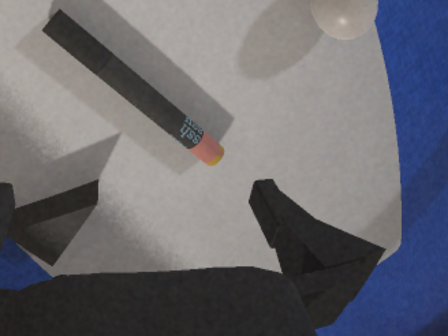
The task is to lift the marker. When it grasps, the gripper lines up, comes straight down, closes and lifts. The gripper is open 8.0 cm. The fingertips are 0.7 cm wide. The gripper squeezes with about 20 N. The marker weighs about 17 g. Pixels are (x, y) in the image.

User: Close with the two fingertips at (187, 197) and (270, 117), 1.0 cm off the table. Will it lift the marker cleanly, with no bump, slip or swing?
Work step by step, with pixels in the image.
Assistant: Way in: clear.
Between the pads: nothing. They close 0.5 cm to the side of it.
Answer: No.
